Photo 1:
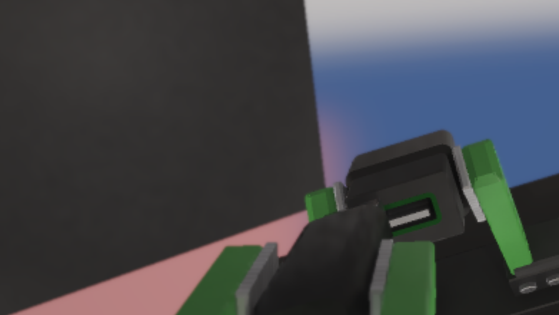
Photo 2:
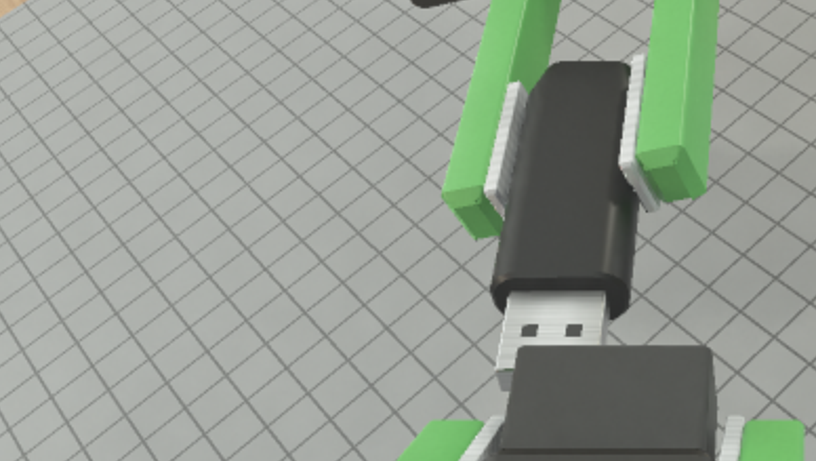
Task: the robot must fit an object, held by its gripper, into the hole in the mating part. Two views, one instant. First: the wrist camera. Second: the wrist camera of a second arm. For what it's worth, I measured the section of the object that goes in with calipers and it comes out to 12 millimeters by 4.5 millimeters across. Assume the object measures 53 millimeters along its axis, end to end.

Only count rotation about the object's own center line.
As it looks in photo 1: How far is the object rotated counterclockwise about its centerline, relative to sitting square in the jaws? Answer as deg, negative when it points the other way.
16.8
